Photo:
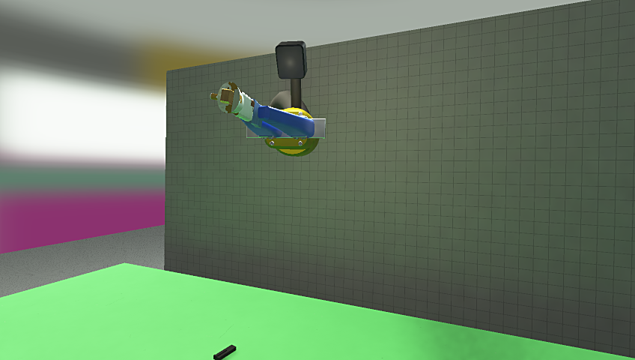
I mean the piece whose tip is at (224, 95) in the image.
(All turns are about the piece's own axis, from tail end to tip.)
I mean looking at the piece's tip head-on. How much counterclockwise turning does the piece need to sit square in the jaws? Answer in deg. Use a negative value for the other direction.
10

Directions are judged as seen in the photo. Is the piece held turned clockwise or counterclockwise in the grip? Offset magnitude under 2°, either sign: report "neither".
Clockwise

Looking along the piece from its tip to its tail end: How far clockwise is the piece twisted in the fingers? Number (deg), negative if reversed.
10

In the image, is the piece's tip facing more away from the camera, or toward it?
Toward
